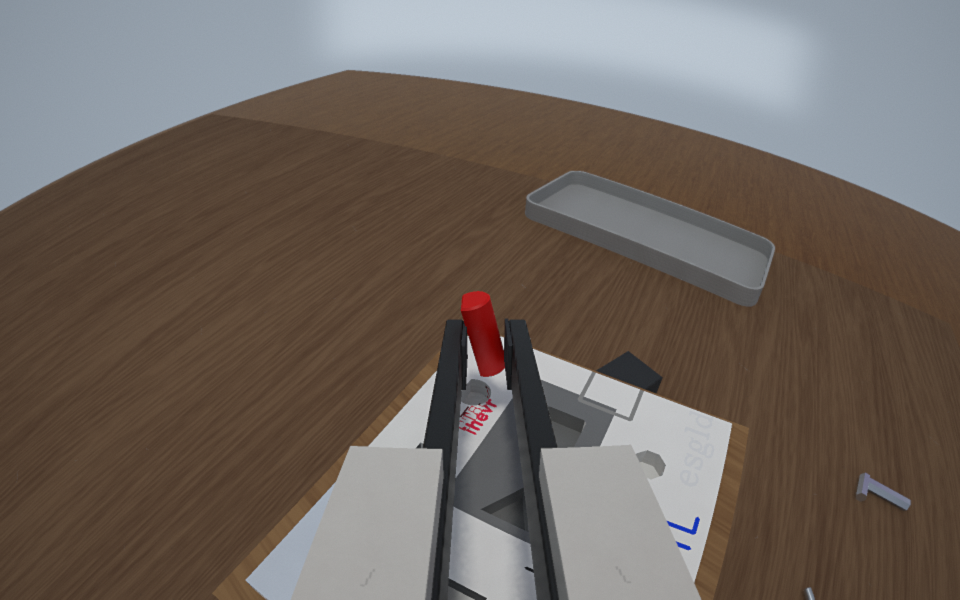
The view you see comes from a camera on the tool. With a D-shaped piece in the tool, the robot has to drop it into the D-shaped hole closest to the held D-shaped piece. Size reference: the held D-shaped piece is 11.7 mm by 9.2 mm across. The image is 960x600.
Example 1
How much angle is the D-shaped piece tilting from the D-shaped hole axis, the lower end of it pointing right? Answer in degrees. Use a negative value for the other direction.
16
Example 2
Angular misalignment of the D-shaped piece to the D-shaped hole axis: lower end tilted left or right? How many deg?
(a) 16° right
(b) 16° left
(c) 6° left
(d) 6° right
a
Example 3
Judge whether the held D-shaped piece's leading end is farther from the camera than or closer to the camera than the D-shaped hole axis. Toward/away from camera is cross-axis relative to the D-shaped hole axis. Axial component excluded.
Closer
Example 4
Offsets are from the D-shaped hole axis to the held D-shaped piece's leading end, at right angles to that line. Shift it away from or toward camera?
Away
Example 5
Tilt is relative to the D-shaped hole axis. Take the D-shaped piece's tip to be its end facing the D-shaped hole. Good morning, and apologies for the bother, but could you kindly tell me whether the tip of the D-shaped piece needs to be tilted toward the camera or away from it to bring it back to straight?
Away
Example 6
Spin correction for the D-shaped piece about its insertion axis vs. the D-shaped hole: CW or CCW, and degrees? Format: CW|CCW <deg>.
CW 29
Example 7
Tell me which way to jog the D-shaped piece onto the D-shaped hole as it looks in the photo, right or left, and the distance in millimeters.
Left, 5.5 millimeters
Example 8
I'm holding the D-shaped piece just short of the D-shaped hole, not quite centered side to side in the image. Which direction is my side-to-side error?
Rightward.
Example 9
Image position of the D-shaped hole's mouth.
(473, 391)
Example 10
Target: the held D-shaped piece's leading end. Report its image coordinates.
(490, 367)
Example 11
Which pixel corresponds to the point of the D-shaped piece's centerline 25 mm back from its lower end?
(472, 303)
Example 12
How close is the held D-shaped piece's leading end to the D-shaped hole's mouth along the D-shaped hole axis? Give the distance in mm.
17.4 mm
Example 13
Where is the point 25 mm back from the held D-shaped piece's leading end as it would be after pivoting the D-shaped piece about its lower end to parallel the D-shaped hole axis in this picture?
(494, 309)
